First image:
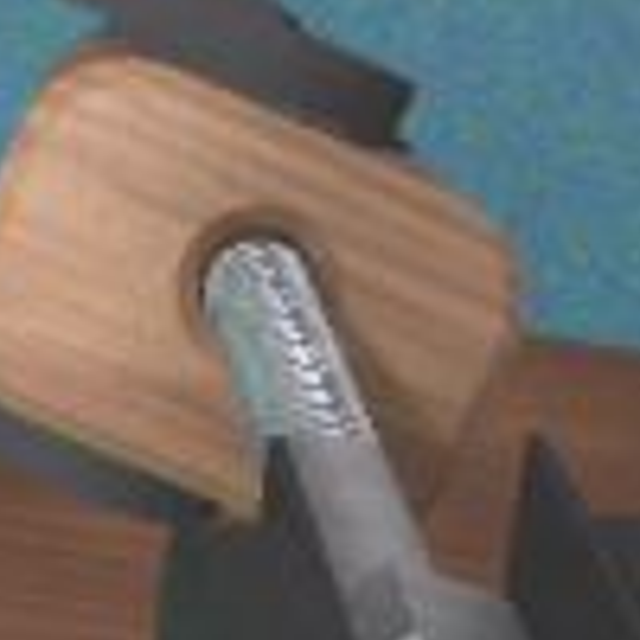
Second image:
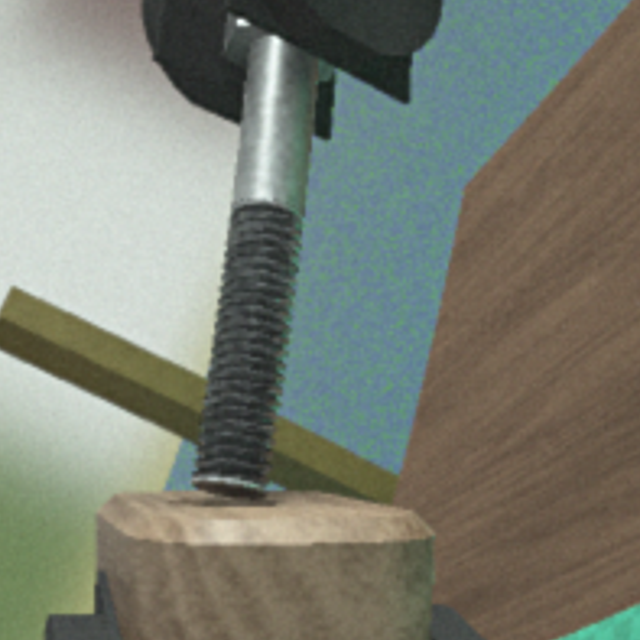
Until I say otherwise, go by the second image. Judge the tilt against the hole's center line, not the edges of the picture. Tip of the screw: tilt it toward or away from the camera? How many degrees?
Away, 13.3°

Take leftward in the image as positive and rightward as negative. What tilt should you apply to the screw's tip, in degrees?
-8.3°
